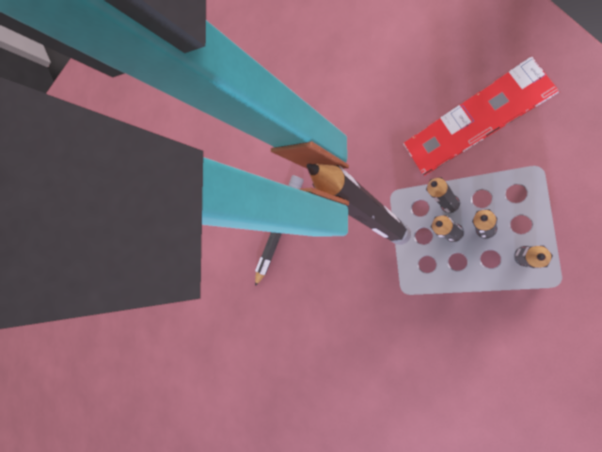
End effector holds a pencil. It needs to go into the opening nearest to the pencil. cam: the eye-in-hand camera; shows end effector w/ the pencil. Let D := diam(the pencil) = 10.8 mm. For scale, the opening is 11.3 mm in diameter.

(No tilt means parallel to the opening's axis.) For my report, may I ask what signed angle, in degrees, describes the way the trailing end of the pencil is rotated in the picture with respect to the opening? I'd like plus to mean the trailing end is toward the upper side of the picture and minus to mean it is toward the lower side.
+7°

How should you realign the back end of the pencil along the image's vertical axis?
Tilt it down

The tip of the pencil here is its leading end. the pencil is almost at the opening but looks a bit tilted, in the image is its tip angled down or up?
its tip is angled down.

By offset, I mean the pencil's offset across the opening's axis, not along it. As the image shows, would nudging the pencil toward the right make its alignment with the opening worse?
No

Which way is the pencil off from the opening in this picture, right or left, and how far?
Left, 1 mm

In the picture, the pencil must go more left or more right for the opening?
More right

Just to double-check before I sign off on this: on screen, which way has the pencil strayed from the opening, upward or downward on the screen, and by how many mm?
Downward, 2 mm

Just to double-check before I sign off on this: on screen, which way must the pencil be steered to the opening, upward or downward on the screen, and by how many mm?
Upward, 2 mm

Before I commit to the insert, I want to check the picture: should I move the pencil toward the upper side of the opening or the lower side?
Move it toward the upper side in the picture.
